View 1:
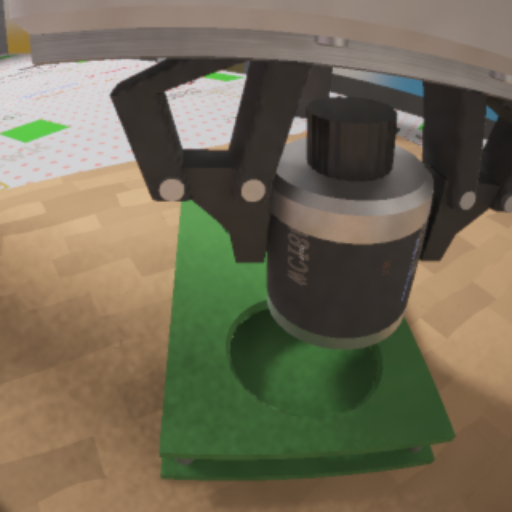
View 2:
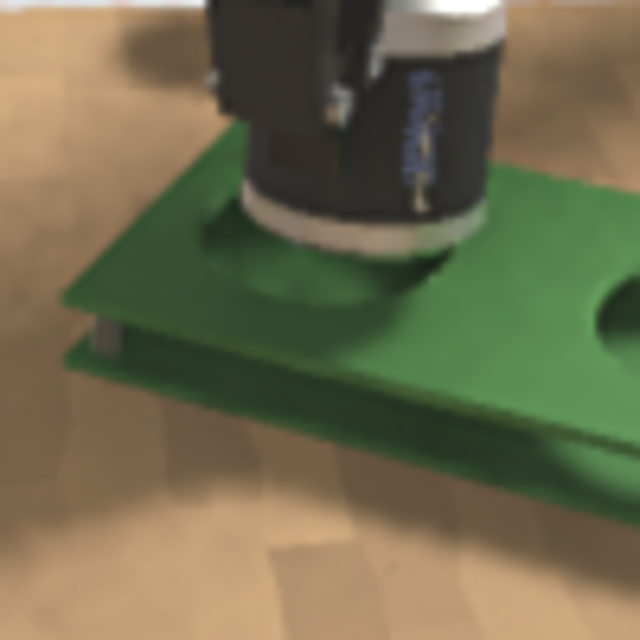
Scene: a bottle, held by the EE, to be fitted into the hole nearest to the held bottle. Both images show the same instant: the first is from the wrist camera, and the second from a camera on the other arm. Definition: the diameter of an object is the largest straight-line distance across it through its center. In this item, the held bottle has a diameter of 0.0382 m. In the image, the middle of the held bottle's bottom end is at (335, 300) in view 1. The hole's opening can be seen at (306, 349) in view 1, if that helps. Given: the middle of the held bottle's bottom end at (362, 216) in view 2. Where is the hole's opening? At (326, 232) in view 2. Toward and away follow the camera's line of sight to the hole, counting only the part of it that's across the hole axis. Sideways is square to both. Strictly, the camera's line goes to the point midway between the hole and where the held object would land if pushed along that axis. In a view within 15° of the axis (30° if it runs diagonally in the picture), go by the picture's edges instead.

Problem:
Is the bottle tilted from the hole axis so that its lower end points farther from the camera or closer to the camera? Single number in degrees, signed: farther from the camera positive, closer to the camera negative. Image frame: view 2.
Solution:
-8

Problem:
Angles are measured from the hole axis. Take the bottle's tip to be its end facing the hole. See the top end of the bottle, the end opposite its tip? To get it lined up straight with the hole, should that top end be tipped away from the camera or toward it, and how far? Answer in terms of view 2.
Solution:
Toward the camera, 8 degrees.

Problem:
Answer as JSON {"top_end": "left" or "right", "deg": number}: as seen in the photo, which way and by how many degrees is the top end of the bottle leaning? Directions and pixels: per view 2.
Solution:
{"top_end": "right", "deg": 2}

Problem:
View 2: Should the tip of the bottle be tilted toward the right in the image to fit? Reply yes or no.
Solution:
yes

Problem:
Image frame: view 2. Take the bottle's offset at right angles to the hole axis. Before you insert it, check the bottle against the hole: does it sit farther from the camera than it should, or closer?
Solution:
Closer

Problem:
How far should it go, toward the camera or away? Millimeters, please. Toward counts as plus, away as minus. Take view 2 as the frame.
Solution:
-11 mm

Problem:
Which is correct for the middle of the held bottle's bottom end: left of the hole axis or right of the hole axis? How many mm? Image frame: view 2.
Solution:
right, 6 mm

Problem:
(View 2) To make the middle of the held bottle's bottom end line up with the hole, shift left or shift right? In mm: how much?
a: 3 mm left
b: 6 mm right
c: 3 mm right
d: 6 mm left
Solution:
d
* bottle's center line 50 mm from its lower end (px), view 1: (351, 120)
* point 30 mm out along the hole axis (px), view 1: (332, 257)
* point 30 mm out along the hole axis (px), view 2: (333, 69)
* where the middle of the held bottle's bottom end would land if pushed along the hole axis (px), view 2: (358, 267)
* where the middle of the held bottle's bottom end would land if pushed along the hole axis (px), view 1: (327, 326)

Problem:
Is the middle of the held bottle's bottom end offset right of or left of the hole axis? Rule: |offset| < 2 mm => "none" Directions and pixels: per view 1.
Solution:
right

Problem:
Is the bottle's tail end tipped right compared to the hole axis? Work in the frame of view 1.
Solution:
no

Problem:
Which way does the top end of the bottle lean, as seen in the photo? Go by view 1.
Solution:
Left
